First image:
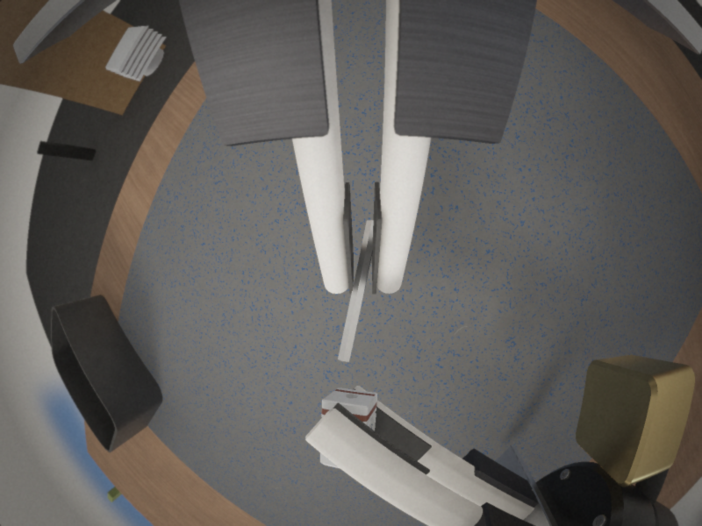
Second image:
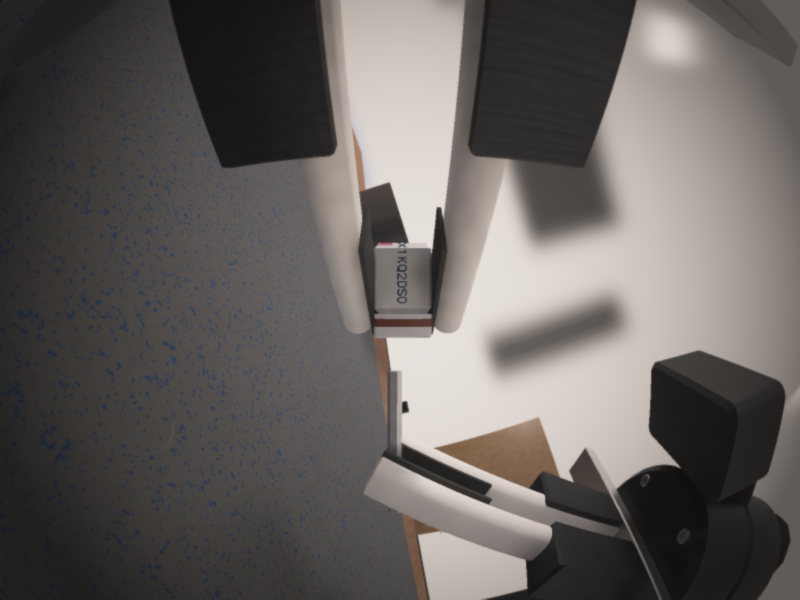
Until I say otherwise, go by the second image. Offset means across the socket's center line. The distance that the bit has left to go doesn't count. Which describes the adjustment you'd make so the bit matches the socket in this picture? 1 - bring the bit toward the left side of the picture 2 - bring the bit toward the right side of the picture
2
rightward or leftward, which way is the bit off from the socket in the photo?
leftward
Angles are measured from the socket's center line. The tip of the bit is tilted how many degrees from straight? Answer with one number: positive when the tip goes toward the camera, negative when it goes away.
-8.9°
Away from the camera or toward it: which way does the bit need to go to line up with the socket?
toward
